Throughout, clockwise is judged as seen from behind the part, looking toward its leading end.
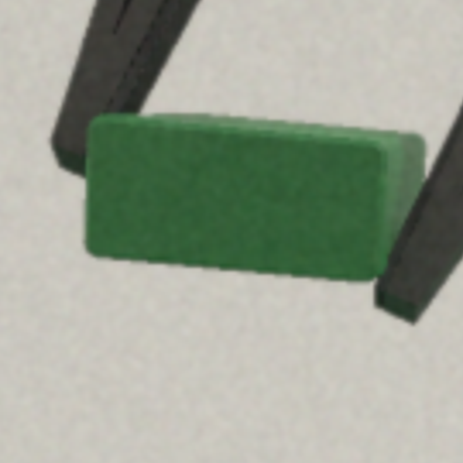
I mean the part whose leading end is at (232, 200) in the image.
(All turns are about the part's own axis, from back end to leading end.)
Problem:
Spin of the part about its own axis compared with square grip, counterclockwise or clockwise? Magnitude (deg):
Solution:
clockwise, 18 deg

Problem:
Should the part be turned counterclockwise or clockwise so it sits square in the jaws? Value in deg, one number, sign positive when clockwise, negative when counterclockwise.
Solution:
-18
